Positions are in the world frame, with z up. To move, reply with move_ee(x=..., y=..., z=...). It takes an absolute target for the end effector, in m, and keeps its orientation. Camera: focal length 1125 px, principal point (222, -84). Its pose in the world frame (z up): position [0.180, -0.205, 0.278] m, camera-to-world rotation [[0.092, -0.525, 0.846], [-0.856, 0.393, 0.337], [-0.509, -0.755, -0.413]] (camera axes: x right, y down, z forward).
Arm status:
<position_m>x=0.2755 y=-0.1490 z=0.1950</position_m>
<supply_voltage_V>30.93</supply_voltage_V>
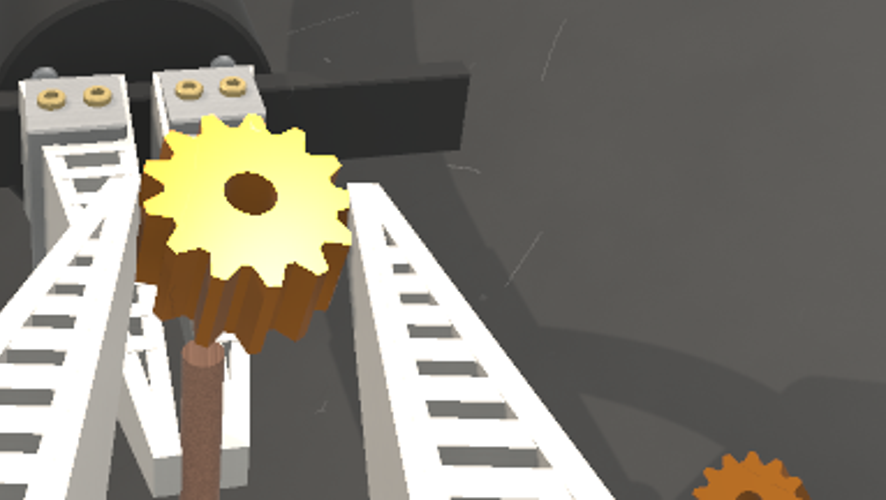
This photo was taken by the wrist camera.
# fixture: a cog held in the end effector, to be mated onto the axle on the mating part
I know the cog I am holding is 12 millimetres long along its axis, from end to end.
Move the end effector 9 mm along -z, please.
move_ee(x=0.2755, y=-0.1490, z=0.1860)
